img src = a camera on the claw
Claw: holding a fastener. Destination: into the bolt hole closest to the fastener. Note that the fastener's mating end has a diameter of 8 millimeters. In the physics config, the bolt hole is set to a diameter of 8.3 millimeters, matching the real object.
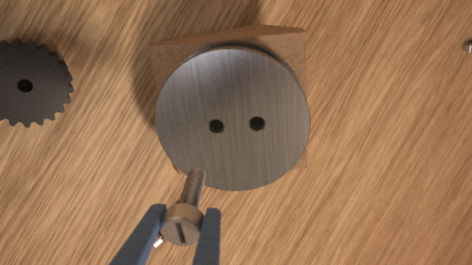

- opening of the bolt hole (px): (215, 127)
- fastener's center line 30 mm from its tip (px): (182, 228)
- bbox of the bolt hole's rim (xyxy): [208, 120, 223, 133]
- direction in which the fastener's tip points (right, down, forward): [0.08, -0.53, 0.85]
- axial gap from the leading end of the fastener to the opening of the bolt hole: 43.9 mm
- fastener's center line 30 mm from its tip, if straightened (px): (181, 220)
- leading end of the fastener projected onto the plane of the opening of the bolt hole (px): (211, 131)
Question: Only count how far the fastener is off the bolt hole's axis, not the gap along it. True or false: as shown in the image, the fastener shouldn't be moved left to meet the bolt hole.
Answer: True
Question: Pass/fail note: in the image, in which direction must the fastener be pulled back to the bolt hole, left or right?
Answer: Right
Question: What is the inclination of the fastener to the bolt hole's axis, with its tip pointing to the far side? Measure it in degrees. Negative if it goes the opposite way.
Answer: -6
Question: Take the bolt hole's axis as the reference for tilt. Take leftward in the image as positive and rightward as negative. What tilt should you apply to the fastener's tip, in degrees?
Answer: -2°
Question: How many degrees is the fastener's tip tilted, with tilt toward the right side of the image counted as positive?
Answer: -2°
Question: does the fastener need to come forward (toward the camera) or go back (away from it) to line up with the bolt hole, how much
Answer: forward, 3.5 mm
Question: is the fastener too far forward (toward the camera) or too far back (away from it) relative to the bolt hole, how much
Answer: too far back, 3.5 mm
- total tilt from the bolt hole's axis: 7°
